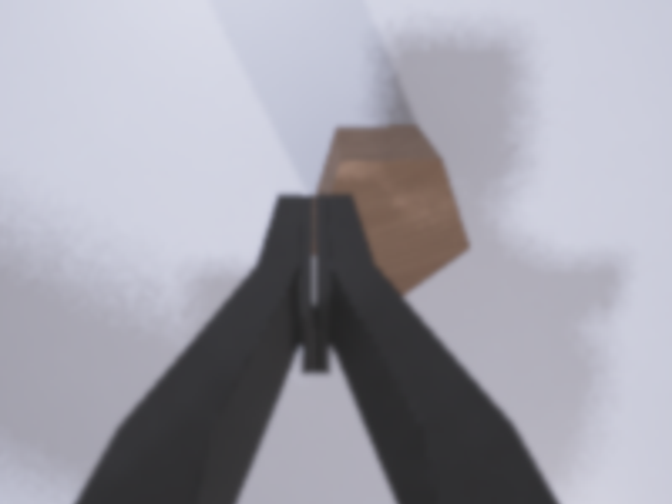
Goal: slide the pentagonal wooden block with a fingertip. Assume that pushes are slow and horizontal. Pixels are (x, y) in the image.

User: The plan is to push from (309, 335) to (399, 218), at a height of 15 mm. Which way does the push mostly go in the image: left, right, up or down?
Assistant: up

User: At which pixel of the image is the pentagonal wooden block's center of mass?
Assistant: (383, 201)

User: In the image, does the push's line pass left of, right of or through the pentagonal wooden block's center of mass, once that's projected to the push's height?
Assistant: Right of it

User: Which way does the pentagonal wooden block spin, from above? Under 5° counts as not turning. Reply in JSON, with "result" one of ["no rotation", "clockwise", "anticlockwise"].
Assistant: {"result": "anticlockwise"}
